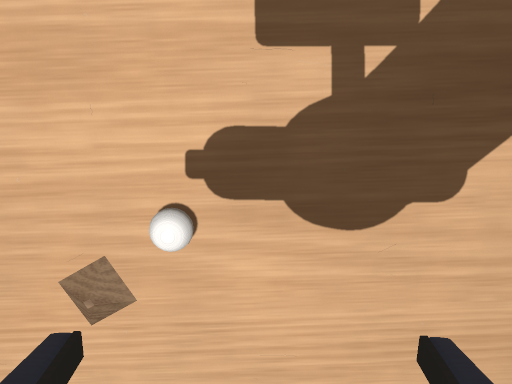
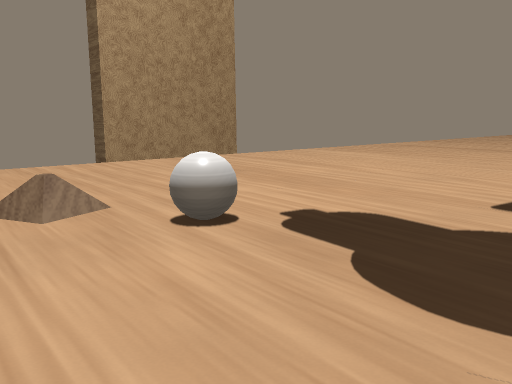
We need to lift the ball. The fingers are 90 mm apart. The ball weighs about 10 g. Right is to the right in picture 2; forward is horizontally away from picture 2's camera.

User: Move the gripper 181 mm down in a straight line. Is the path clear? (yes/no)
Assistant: yes
